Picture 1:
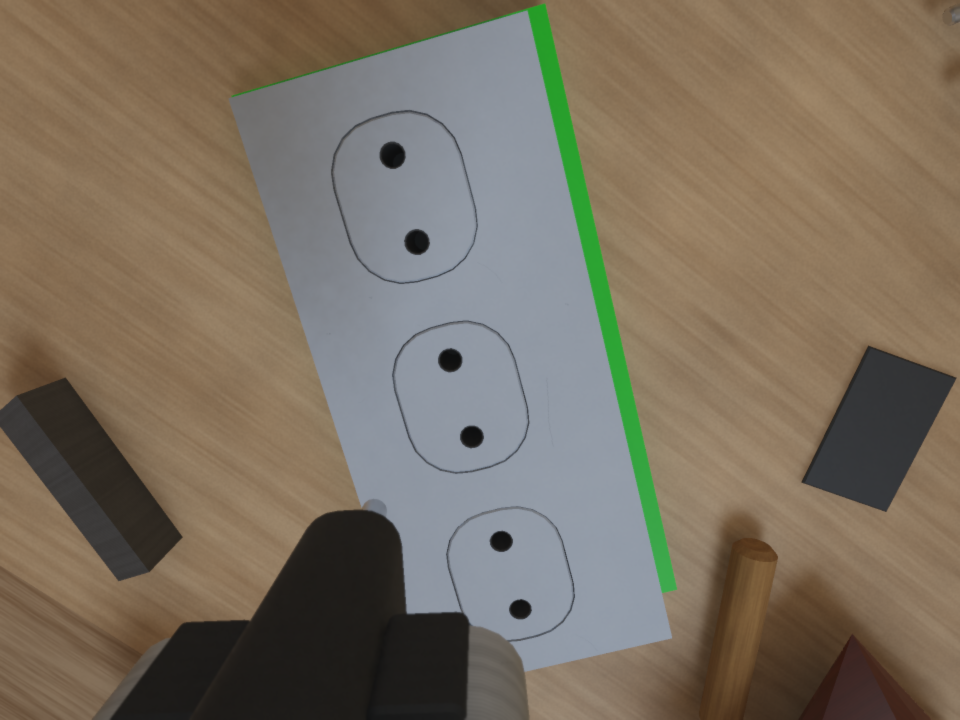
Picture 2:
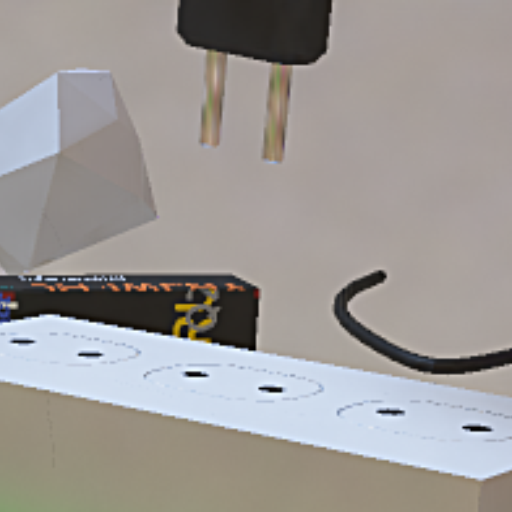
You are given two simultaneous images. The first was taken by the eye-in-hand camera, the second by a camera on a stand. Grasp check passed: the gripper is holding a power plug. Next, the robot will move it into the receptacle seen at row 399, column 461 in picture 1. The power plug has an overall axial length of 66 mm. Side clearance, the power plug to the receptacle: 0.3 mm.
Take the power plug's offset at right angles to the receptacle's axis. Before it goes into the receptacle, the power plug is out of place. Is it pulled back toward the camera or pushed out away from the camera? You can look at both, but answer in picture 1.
Pushed out
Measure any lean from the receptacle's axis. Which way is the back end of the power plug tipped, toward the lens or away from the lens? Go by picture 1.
Toward the lens
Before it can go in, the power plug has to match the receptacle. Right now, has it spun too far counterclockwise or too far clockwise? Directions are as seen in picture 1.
clockwise
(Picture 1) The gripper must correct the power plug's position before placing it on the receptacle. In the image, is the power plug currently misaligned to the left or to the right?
To the left
